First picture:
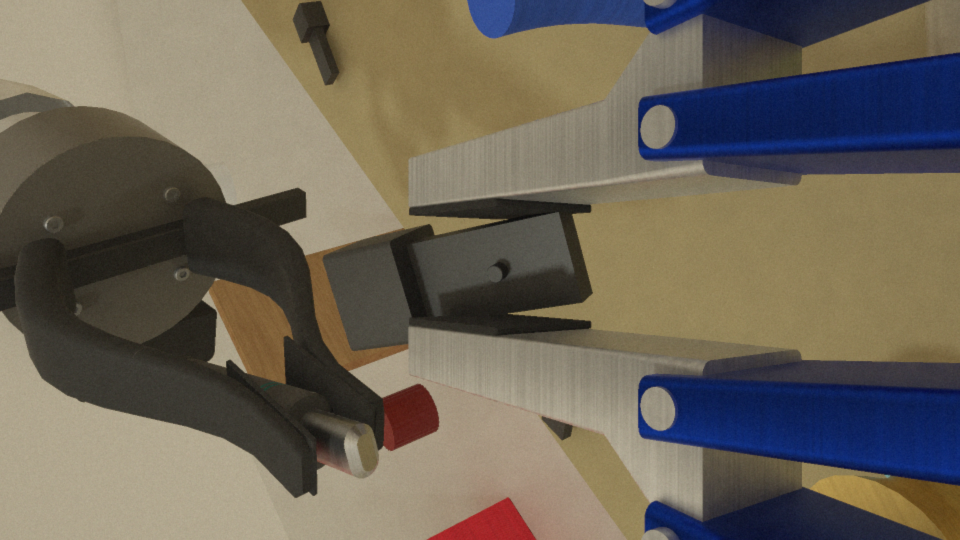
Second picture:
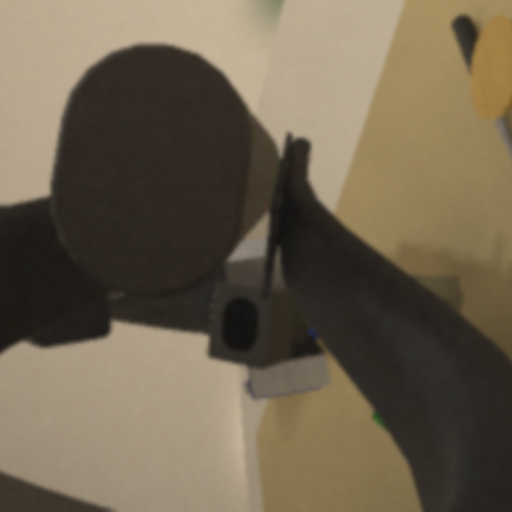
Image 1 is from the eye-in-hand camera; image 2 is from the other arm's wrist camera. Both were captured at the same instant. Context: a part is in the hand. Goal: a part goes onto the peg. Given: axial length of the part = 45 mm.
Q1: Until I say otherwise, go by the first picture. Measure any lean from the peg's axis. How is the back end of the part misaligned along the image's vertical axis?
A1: Tilted up

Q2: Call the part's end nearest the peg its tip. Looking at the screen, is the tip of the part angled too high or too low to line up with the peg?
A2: Too low

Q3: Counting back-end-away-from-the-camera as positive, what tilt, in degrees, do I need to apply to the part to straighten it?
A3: -12 degrees

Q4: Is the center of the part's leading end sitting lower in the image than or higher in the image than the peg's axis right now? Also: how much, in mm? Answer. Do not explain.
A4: higher, 29.6 mm

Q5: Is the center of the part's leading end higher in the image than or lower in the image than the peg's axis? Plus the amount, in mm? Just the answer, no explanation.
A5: higher, 29.6 mm

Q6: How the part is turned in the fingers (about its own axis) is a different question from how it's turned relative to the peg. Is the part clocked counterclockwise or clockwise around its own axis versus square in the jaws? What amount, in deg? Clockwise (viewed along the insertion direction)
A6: counterclockwise, 16°

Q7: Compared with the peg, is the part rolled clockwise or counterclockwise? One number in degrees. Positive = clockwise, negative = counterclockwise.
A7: 1

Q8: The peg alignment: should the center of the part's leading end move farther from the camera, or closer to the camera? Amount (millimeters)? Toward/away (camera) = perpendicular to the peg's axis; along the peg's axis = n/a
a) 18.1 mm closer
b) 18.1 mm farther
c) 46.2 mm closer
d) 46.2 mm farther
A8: b

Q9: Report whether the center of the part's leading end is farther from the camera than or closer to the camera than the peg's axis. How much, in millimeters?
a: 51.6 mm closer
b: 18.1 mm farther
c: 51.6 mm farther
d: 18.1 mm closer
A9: d
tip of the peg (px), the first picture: x=367, y=452
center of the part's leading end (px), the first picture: x=358, y=293
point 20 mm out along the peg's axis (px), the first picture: x=429, y=475
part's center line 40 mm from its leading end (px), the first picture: x=549, y=258
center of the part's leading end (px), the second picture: x=239, y=325
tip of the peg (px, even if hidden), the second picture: x=248, y=172
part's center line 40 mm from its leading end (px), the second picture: x=296, y=315
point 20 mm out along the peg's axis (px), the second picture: x=254, y=172
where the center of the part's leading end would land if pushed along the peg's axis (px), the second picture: x=236, y=334
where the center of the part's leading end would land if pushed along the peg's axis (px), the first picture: x=331, y=291

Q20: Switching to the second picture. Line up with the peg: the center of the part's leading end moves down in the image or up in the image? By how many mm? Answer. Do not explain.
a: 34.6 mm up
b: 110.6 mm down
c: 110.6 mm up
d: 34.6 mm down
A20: a

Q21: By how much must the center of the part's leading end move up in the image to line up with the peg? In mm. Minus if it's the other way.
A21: 34.6

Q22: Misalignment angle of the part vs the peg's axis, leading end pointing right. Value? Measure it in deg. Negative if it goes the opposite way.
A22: -18

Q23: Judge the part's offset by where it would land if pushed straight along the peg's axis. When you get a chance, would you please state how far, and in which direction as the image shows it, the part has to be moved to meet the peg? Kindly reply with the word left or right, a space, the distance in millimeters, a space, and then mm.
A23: right 2.1 mm
